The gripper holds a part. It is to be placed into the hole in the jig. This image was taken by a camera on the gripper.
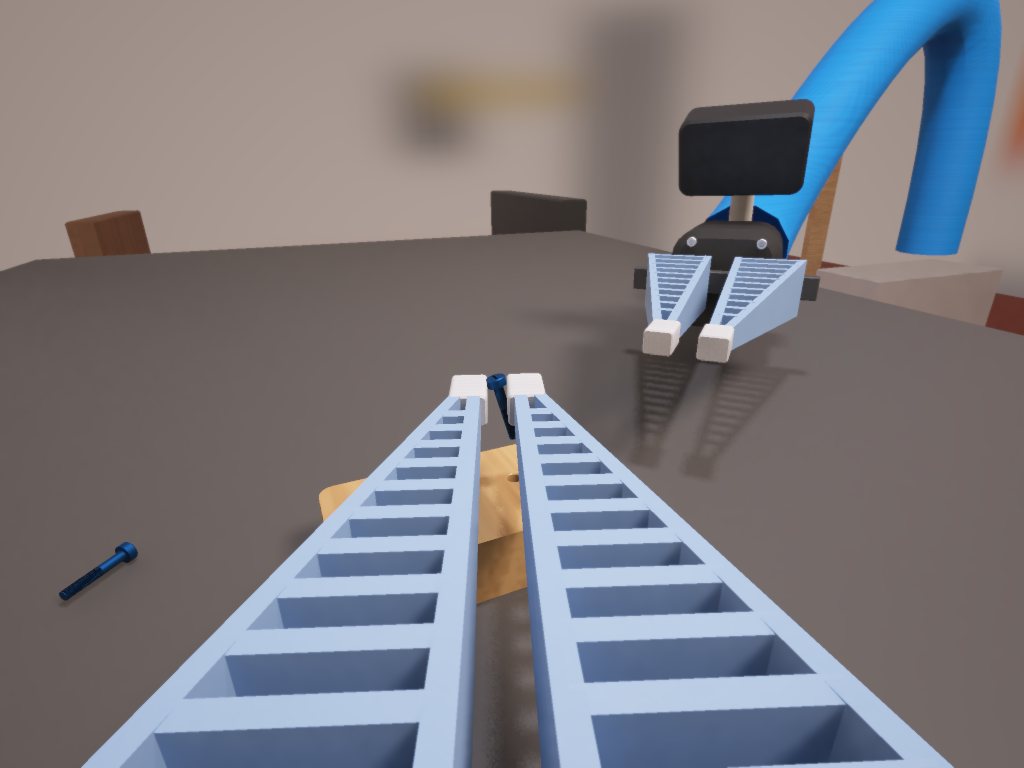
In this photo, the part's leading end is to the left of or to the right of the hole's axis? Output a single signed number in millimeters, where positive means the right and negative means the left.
+0.1
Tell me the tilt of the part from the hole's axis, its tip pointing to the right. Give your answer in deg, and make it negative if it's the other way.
+16
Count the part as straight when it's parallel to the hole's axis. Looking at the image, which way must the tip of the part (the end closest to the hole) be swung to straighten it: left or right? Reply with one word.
left
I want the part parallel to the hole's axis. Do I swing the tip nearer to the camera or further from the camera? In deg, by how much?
further, 1 degree
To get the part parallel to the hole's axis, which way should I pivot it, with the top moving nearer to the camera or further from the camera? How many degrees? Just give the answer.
nearer, 1 degree
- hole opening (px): (514,477)
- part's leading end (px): (514,437)
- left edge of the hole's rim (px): (507,477)
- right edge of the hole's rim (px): (522,477)
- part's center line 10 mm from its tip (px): (504,407)
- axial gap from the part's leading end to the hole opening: 13.6 mm
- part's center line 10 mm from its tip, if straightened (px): (513,406)
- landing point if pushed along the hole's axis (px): (514,477)
